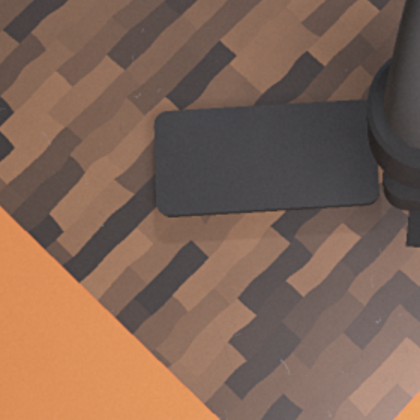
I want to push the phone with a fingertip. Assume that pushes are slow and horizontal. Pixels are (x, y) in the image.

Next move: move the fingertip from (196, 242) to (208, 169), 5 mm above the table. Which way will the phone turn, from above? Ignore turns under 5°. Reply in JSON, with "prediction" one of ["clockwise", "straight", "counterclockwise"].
{"prediction": "clockwise"}
